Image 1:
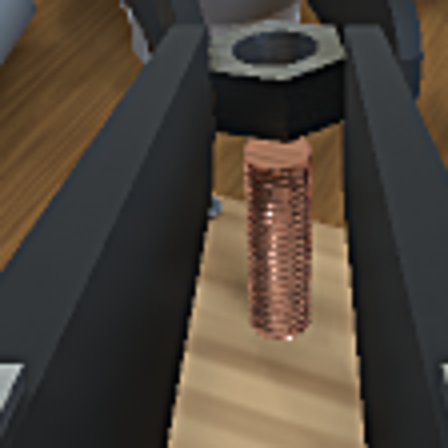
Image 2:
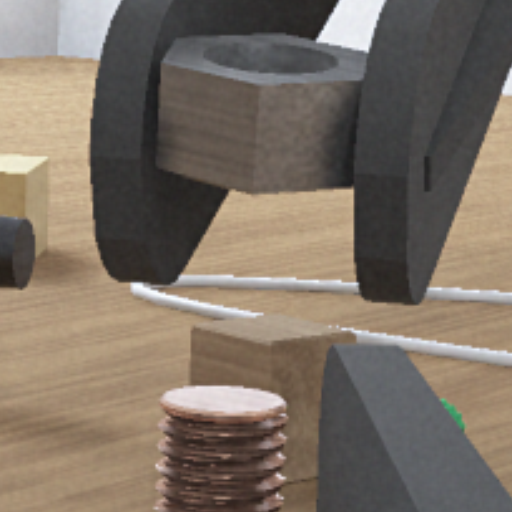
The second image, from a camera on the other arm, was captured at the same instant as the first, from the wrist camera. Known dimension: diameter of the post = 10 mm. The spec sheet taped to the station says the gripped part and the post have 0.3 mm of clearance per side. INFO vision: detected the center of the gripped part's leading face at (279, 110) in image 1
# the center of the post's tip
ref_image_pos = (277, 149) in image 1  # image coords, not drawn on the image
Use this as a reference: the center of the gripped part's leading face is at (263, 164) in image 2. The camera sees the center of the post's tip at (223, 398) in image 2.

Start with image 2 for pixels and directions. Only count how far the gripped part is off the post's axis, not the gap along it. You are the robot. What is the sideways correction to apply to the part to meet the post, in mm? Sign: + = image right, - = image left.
-2.2 mm
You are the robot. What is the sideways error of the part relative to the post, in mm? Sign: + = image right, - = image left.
+2.2 mm
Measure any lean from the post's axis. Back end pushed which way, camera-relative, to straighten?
Away from the camera.
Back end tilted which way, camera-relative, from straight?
Toward the camera.
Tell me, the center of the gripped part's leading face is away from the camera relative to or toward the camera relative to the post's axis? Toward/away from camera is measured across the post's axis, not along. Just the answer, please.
Away
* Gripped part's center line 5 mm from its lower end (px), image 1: (276, 74)
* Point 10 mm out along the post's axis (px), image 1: (276, 91)
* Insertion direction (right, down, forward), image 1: [0.00, 0.82, 0.57]
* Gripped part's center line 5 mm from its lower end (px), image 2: (267, 102)
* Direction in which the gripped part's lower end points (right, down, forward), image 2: [-0.05, 0.92, 0.40]
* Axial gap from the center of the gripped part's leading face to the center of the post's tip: 16.2 mm
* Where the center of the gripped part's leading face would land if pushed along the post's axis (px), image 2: (253, 365)
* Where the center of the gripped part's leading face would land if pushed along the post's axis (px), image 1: (280, 209)
